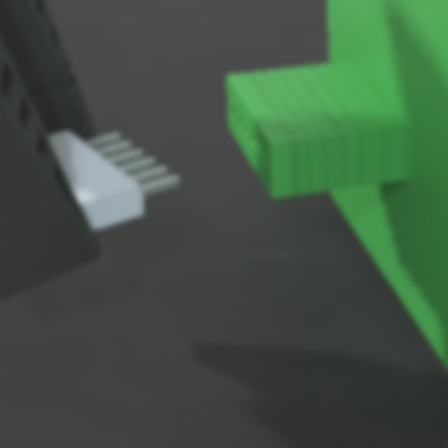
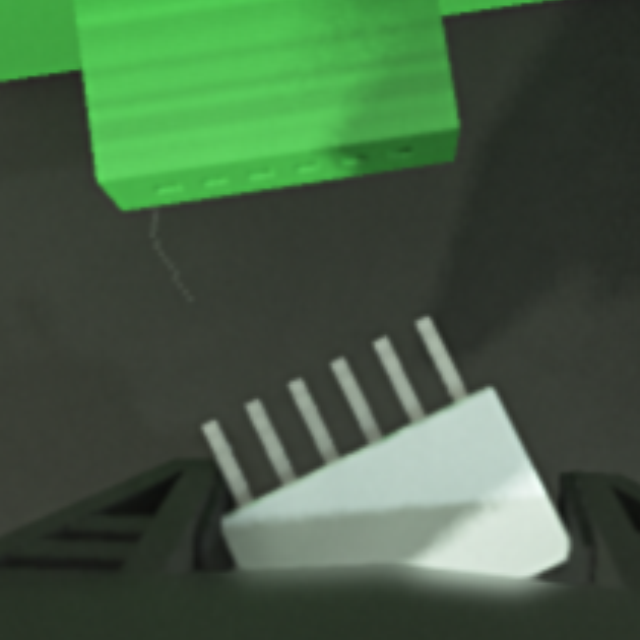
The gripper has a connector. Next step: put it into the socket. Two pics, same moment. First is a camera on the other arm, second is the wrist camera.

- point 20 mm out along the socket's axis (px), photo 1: [111, 151]
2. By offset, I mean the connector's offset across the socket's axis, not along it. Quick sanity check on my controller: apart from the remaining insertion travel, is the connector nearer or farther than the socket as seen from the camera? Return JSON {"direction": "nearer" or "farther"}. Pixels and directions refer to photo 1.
{"direction": "farther"}
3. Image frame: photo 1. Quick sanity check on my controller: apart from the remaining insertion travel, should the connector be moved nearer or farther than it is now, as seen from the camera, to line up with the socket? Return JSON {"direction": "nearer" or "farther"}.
{"direction": "nearer"}
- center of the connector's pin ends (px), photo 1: [147, 158]
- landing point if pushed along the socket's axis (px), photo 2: [287, 176]
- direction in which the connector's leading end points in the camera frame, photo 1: [0.78, -0.31, 0.54]
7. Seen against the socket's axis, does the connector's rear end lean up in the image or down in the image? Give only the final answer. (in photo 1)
down
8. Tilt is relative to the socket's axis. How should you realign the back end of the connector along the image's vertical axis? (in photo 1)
Tilt it up
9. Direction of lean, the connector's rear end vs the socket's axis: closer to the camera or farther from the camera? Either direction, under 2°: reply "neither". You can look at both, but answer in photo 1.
closer
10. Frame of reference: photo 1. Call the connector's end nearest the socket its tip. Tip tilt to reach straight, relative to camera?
15.0° toward the camera.
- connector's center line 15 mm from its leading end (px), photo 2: [405, 554]
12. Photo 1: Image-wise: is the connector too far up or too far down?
Too far down
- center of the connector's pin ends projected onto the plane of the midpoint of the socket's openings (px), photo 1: [249, 145]
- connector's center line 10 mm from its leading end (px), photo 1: [84, 177]
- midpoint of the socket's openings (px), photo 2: [284, 170]
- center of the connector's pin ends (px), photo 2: [316, 371]
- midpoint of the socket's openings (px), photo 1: [248, 134]
